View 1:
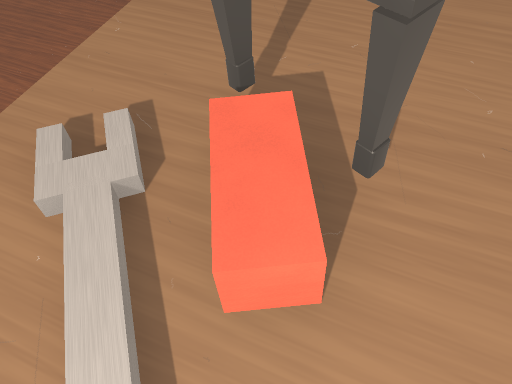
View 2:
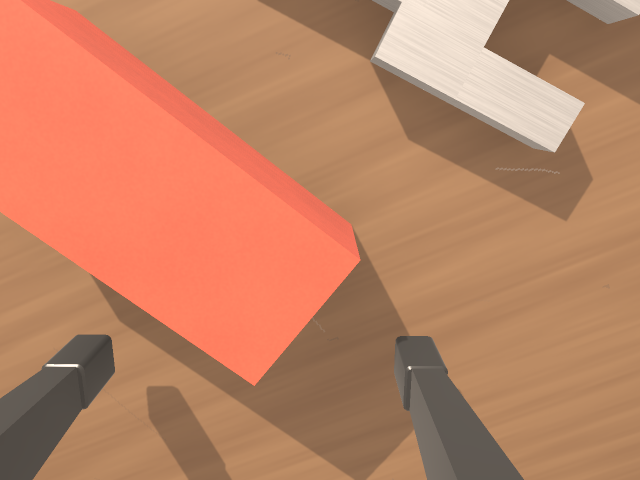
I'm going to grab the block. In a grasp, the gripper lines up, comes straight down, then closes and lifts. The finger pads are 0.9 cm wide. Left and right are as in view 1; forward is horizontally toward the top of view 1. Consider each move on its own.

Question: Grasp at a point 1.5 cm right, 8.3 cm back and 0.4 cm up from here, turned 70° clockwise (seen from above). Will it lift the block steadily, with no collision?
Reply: No

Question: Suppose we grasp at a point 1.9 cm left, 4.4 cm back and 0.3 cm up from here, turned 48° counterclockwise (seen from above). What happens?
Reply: It's held firmly, and lifts cleanly.

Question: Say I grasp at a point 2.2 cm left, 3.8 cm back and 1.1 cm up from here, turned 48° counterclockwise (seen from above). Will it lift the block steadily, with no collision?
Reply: Yes.

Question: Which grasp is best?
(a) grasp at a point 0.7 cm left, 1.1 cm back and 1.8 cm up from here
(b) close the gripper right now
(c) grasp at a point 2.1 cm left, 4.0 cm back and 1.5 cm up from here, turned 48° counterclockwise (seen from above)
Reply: (c)

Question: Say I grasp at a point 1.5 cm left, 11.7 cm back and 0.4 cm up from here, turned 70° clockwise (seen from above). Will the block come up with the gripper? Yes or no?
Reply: No

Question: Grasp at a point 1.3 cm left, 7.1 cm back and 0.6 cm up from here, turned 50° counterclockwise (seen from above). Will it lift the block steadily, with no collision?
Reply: Yes.

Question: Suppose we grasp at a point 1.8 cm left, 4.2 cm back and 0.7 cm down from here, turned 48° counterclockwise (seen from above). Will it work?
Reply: Yes

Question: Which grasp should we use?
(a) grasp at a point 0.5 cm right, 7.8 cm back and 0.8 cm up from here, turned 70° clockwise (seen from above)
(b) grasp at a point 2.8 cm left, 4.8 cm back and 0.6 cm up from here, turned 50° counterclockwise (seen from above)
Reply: (b)

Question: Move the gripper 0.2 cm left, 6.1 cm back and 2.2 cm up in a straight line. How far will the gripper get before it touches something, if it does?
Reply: About 2.8 cm

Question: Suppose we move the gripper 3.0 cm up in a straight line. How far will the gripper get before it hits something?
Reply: All the way
